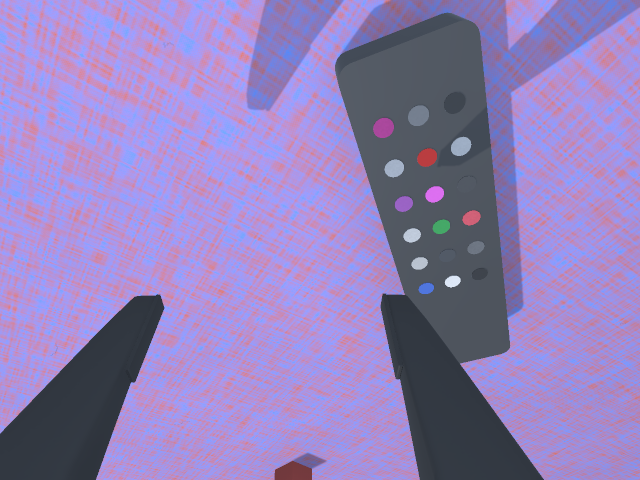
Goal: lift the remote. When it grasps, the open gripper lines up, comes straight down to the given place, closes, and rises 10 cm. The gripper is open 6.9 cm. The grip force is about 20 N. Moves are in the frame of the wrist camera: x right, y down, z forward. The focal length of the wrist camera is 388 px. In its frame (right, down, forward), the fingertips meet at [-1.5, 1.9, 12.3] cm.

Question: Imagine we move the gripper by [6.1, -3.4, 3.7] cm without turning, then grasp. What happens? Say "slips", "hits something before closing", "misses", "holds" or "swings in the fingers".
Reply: holds

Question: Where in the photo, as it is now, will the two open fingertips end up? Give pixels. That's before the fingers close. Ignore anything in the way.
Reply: [348, 203] and [513, 204]

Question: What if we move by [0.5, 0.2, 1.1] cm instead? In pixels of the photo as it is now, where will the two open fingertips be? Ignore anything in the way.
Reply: [190, 302] and [391, 301]

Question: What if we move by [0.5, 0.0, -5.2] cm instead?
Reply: [73, 346] and [451, 342]

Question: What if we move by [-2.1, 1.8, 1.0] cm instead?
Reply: [112, 348] and [316, 347]

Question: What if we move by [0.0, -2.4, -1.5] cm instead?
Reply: [140, 220] and [389, 221]
